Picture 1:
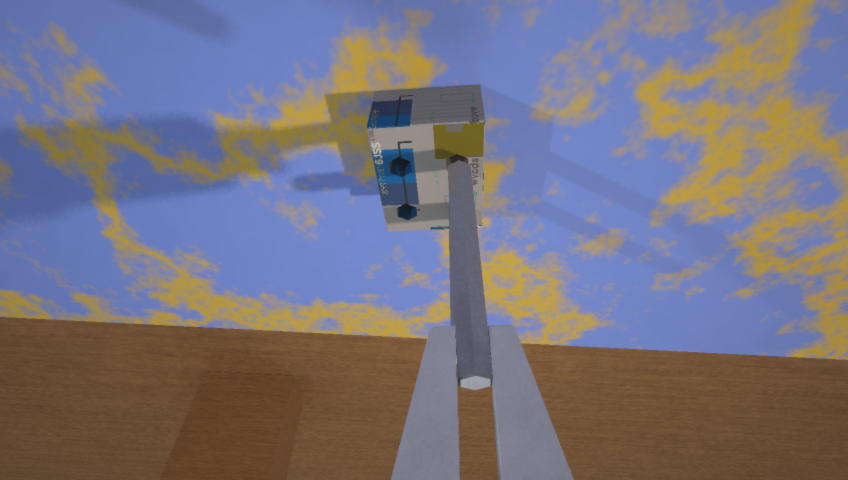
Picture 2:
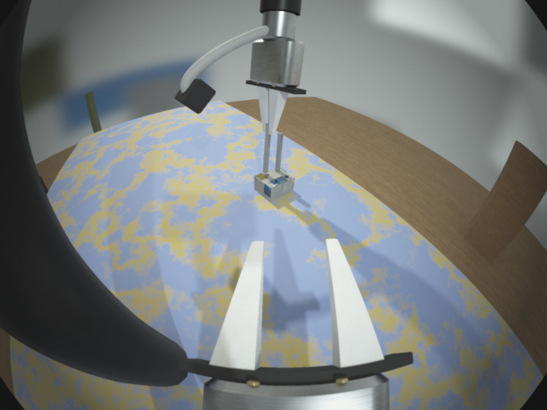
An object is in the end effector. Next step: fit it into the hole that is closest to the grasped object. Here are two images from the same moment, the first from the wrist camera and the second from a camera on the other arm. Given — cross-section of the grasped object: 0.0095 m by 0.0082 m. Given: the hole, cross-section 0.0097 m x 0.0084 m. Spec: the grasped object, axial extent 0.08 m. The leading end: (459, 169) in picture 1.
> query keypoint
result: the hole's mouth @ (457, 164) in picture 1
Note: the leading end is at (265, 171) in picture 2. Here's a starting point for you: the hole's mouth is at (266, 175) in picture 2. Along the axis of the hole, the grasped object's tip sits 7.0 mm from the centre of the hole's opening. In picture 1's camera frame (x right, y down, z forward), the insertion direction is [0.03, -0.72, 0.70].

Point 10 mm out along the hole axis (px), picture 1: (457, 180)
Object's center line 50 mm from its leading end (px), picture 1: (467, 281)
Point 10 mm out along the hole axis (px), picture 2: (266, 169)
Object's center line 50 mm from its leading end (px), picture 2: (267, 142)
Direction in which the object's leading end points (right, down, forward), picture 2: [-0.08, 0.79, 0.61]
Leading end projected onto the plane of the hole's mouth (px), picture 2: (265, 175)
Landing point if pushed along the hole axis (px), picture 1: (458, 158)
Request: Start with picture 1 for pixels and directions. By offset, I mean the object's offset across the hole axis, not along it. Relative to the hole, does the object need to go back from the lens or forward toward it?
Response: Back from the lens, 3 mm.
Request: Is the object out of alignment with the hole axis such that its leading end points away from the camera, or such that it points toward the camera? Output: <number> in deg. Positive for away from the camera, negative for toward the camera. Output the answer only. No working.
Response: -3
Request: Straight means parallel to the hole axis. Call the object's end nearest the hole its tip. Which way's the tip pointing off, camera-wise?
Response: Toward the camera.
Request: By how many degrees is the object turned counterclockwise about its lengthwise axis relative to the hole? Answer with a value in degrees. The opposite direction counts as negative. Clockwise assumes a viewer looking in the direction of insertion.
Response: 0
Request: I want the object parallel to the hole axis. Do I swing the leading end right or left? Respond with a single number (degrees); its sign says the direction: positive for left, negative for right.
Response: -1
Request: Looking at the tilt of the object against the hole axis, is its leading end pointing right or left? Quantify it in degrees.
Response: Left, 1°
